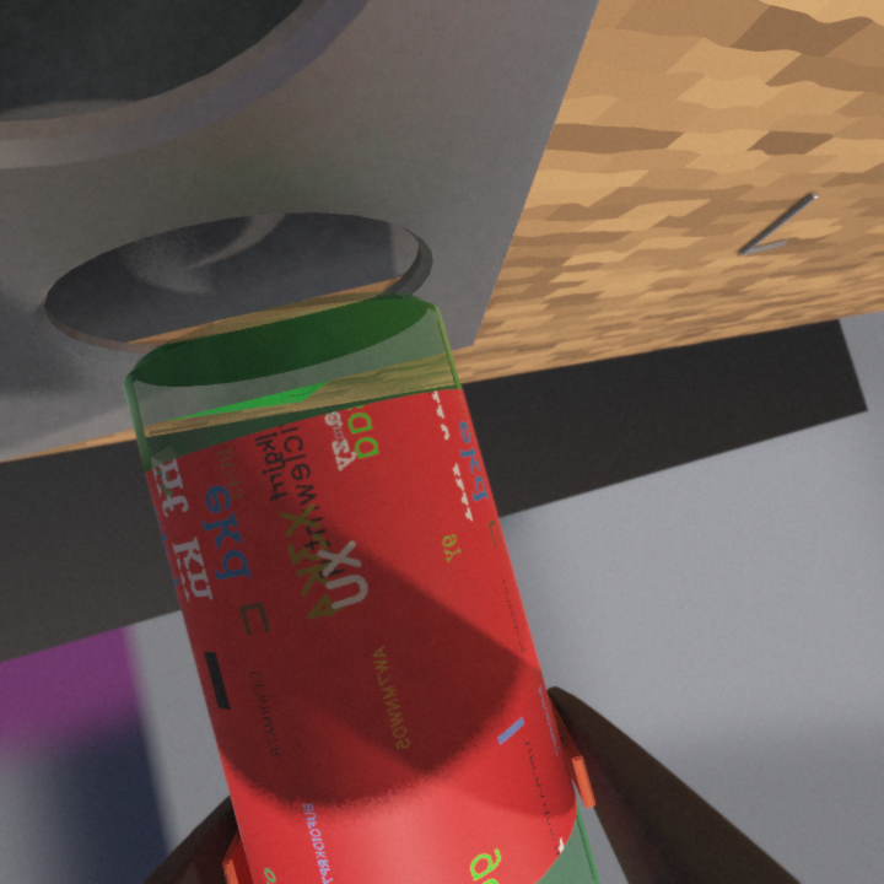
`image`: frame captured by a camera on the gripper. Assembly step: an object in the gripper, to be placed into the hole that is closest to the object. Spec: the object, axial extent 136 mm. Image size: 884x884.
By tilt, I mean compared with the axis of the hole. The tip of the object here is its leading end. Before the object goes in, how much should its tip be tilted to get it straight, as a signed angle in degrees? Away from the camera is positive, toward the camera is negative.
+3°
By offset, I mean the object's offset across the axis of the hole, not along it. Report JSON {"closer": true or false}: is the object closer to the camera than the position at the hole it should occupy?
{"closer": true}
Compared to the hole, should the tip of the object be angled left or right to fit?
Right.
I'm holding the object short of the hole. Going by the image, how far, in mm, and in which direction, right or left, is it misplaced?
5.3 mm, right
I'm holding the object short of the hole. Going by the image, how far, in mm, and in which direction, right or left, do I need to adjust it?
5.3 mm, left
